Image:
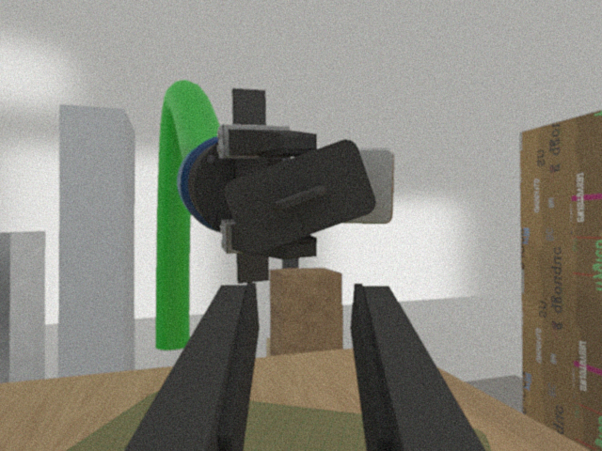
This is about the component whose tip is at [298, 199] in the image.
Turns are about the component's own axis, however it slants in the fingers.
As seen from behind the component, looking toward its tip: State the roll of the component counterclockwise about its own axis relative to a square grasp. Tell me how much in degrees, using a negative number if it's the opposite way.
-19.4
